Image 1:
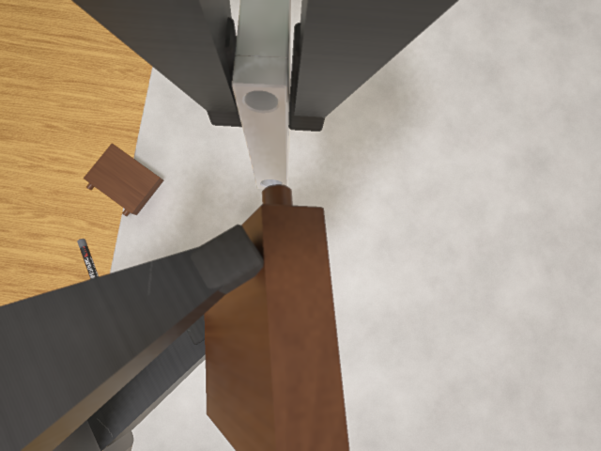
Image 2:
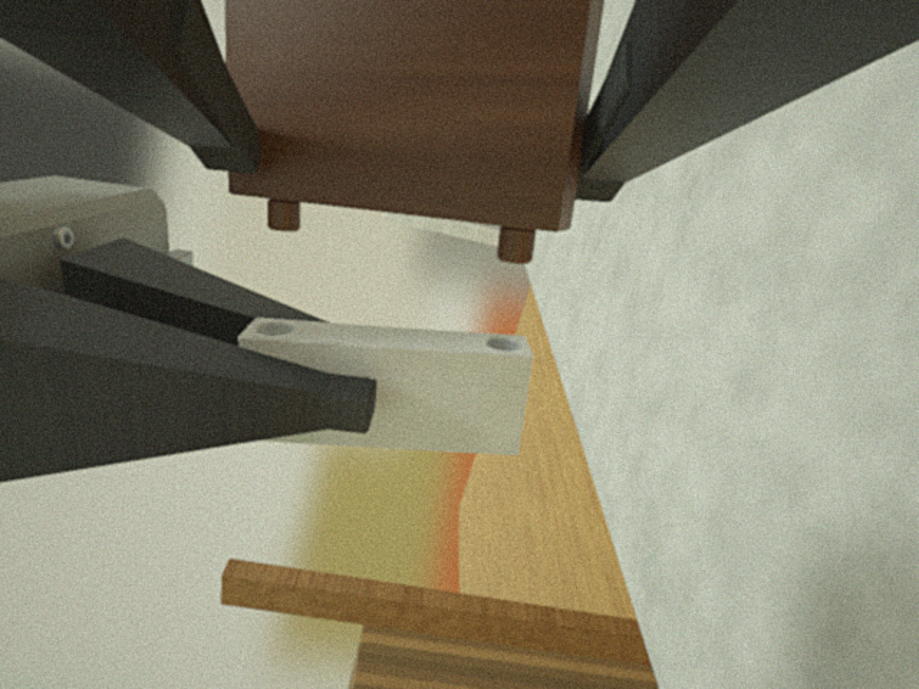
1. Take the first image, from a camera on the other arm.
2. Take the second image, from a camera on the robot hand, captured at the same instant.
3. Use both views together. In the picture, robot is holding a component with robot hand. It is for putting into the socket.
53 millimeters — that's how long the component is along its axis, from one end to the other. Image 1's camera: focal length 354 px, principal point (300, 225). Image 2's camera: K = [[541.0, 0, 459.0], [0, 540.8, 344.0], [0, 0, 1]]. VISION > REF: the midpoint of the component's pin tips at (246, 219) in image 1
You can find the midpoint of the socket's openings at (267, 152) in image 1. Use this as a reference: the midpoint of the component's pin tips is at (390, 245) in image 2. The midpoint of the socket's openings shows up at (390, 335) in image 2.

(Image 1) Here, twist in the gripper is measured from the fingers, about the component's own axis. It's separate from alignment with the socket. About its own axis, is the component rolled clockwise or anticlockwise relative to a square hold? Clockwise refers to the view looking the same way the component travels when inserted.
clockwise

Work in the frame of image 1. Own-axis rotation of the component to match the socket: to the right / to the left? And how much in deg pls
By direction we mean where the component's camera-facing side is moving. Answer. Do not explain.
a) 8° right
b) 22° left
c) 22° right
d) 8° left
b

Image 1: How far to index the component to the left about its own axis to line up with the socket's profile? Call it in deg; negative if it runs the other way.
22
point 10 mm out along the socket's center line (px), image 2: (392, 289)

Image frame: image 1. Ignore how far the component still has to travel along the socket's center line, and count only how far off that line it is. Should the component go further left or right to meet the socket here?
right

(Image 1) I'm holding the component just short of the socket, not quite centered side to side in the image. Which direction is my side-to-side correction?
Rightward.
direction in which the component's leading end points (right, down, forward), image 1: [-0.09, -0.97, 0.24]
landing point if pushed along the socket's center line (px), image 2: (387, 344)
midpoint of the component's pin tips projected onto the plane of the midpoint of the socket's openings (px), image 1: (251, 151)

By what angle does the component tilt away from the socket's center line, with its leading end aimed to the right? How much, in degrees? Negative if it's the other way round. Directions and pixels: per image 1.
-7

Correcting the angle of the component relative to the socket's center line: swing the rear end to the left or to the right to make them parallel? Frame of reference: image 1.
left
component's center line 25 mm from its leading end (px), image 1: (251, 315)
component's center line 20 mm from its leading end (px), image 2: (397, 130)
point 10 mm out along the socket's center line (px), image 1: (265, 185)

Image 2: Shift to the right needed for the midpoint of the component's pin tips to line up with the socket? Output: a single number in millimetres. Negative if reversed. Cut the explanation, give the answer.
0.6

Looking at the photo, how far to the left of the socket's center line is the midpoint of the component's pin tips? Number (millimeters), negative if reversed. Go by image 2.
0.6
